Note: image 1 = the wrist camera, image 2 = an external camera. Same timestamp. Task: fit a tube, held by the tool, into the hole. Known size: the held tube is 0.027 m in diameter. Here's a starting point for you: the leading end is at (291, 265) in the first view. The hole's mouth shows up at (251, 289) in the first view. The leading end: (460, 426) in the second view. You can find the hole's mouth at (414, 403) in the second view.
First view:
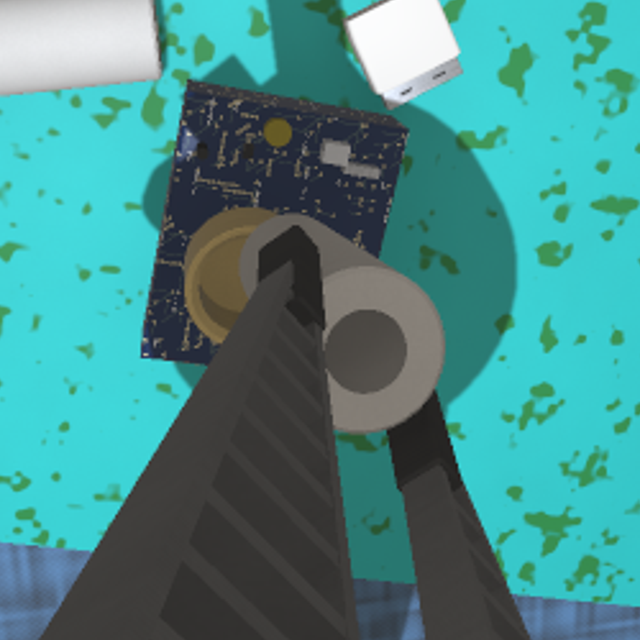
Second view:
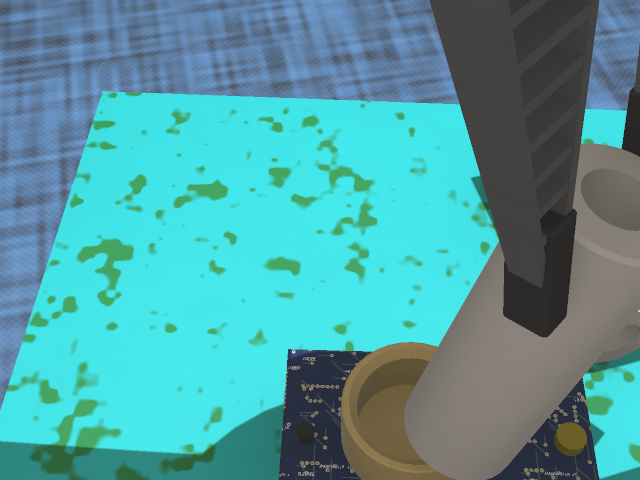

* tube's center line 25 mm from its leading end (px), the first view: (307, 284)
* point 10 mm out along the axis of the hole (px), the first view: (254, 306)
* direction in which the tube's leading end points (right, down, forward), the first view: [-0.14, 0.00, 0.99]
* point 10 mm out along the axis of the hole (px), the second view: (417, 382)
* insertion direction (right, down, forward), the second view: [0.01, 0.62, 0.78]
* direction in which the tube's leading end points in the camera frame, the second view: [-0.21, 0.62, 0.75]
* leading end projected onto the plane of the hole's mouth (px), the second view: (458, 435)
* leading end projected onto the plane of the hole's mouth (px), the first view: (288, 258)

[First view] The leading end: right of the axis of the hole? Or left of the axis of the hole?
right

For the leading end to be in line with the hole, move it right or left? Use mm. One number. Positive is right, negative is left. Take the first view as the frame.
-11.7

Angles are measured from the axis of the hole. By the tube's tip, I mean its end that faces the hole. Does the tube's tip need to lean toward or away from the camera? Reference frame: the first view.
It needs to lean toward the camera.

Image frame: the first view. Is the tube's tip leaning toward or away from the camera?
It's leaning away from the camera.

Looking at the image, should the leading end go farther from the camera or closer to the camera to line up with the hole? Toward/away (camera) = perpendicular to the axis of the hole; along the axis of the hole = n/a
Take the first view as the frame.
farther

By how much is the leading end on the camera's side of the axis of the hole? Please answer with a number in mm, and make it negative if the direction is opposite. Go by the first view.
5.5

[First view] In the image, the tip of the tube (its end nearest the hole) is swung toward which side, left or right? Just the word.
left

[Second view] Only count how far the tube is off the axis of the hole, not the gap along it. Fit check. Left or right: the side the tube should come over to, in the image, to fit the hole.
Left

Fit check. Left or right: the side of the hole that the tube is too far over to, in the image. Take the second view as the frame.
Right
